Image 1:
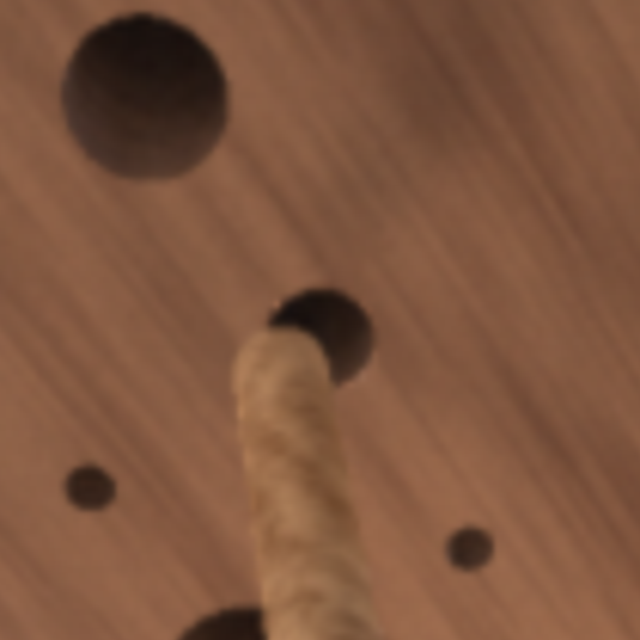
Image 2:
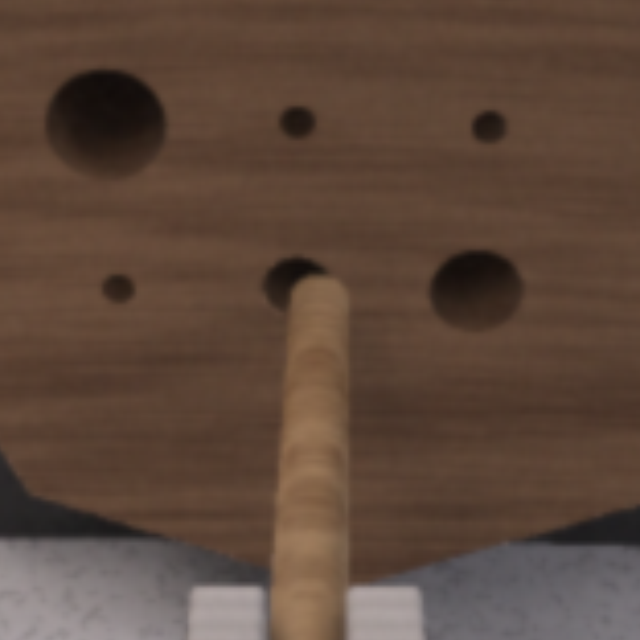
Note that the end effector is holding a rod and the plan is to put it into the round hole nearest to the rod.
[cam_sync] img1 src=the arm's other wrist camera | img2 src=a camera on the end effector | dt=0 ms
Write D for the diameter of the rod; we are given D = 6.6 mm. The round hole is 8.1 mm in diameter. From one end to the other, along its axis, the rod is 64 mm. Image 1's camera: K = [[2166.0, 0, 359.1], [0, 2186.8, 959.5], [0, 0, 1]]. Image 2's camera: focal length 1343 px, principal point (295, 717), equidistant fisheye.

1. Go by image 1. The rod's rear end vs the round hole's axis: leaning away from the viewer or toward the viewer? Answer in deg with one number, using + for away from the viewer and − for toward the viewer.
-1
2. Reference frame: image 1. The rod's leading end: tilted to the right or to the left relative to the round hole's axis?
Left
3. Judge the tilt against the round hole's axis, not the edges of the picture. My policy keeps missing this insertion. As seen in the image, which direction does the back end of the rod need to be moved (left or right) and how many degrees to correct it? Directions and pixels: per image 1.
Left, 3 degrees
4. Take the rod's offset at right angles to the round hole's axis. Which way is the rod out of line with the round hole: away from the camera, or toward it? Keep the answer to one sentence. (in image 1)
It is out of line toward the camera.
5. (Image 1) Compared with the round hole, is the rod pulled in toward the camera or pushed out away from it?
Pulled in
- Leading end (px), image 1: (280, 372)
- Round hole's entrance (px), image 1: (320, 342)
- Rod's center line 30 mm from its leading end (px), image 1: (319, 606)
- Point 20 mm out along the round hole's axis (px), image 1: (330, 486)
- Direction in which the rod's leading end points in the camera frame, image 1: [-0.10, -0.66, 0.74]
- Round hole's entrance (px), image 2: (297, 288)
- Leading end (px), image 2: (319, 300)
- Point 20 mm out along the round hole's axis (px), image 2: (294, 376)
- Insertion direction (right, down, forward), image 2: [0.01, -0.72, 0.69]
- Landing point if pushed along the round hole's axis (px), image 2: (319, 274)
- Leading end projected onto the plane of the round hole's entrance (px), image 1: (278, 327)
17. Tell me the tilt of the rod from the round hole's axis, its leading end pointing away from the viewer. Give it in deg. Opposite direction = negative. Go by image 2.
-3
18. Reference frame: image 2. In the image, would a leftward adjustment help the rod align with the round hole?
Yes
